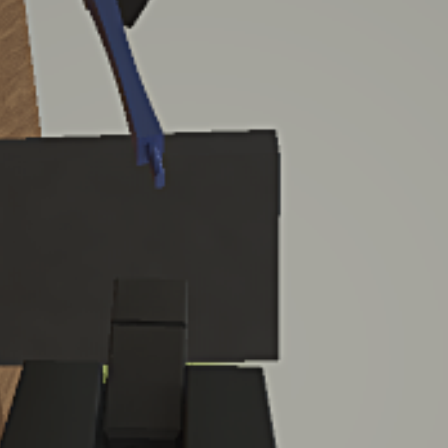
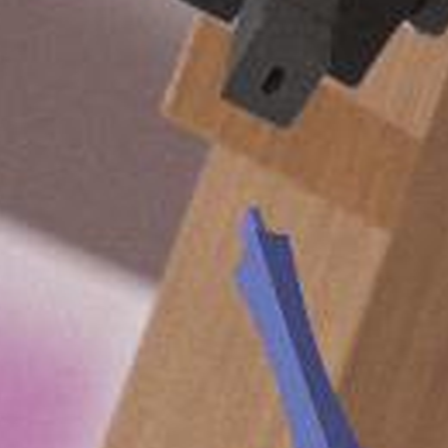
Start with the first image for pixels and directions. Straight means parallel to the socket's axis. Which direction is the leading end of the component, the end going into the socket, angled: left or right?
right

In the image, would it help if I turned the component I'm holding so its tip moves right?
No

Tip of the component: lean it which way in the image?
Left

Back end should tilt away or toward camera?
away

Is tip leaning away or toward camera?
away

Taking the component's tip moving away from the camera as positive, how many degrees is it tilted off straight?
10.2°
